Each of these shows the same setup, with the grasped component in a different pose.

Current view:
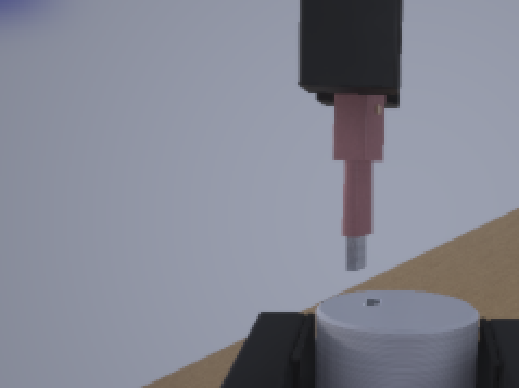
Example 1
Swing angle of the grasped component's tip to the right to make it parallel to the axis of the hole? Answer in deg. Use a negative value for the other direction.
0.0
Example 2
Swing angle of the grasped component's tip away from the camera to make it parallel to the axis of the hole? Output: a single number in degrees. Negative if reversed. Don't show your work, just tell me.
0.0
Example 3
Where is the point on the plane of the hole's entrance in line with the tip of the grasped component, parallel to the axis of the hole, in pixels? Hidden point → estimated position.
(355, 298)
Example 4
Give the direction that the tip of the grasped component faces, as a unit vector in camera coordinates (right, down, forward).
[-0.03, 1.00, 0.08]

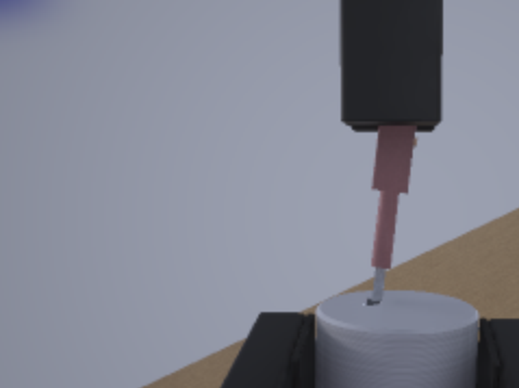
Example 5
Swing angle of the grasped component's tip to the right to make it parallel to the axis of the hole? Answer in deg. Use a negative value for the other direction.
5.1
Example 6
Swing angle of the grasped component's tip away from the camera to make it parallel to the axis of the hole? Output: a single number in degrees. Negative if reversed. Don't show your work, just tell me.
-0.3
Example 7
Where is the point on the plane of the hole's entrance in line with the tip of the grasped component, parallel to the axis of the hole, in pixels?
(377, 300)
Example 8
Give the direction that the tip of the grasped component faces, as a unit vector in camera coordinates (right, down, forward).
[-0.12, 0.99, 0.08]

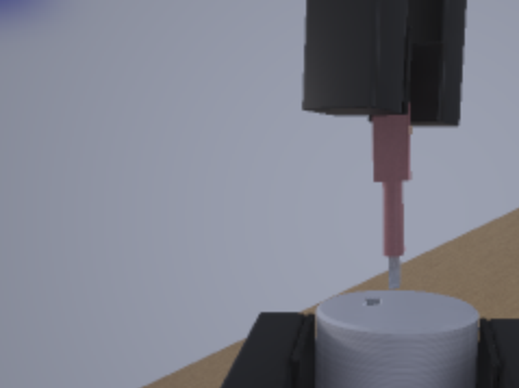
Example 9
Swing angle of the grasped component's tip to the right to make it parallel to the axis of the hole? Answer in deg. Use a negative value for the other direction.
-2.6
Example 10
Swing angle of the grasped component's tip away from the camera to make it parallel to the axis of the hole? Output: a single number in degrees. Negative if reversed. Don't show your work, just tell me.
-1.2
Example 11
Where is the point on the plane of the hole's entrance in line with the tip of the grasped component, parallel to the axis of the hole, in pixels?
(394, 297)
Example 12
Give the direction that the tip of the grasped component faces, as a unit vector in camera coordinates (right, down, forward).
[0.02, 0.99, 0.11]

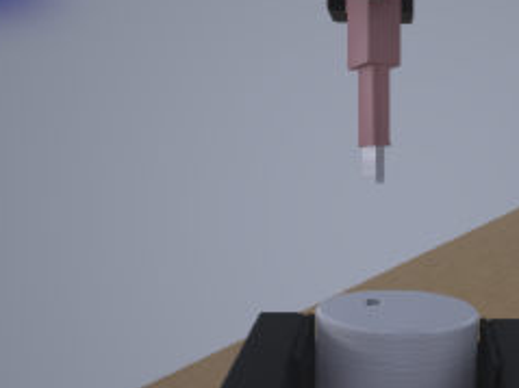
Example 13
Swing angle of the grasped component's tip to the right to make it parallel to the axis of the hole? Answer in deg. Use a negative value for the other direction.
-1.5
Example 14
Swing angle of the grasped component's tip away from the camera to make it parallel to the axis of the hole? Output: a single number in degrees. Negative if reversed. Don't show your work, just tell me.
0.7
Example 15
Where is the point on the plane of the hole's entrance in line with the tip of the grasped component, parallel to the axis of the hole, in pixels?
(370, 304)
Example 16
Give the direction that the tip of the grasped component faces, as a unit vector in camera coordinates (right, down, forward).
[0.00, 1.00, 0.07]
